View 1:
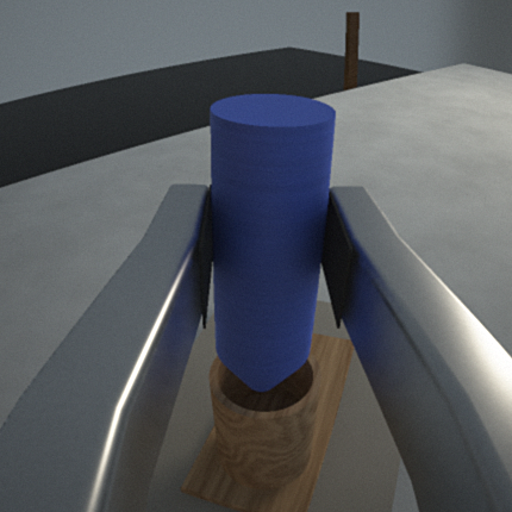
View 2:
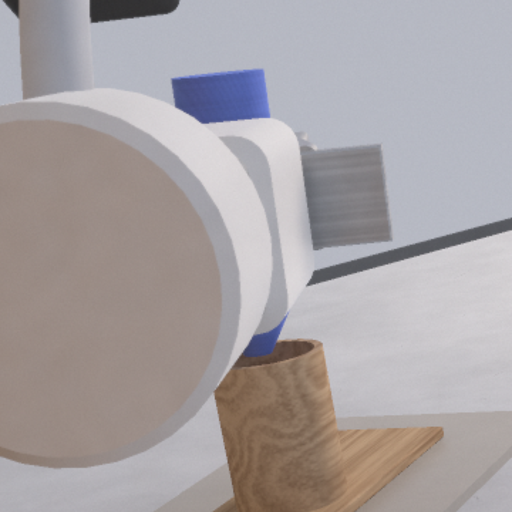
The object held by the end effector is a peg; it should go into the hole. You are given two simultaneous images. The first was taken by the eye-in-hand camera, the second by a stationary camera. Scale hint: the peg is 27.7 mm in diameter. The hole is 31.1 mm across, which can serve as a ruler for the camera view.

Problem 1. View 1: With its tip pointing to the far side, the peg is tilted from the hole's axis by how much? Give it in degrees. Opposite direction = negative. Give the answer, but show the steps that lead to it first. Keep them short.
If it were straight, the peg would be seen about 40° from end-on
It's seen about 41° from end-on
Its top leans 41 - 40 = 1° to the far side, so its tip points to the near side
So: -1
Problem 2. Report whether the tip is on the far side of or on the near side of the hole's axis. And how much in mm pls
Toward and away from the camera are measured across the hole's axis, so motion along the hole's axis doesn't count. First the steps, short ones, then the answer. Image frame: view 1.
View 1: tip at [261, 381], hole at [265, 374]
View 2: tip at [258, 353], hole at [265, 353]
Let g be the gap along the axis, d the offset away from view 1's camera, and s the offset to the right in view 1
s ≈ -1.4 mm
In view 1 it looks -2.4 mm out along the axis: 0.65 g + 0.76 d + 0.01 s = -2.4
In view 2 it looks 0.4 mm out along the axis: 0.98 g + 0.21 d - 0.04 s = 0.4
Solving: g = 1.3 mm, d = -4.2 mm
So: 4.2 mm to the near side
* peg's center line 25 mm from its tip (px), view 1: [264, 323]
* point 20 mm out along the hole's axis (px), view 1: [265, 330]
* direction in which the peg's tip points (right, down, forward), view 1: [-0.02, 0.92, 0.40]
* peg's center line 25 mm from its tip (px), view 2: [246, 275]
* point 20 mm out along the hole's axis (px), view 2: [254, 292]
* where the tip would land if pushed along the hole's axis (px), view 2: [259, 357]
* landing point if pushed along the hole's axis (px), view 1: [261, 383]
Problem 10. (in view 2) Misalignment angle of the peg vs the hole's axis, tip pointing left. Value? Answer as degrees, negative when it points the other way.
2
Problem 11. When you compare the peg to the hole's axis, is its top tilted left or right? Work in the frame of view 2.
right
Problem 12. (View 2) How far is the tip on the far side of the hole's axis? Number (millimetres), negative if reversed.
-3.8
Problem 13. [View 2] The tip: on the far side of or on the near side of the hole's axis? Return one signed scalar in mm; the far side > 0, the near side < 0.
-3.8
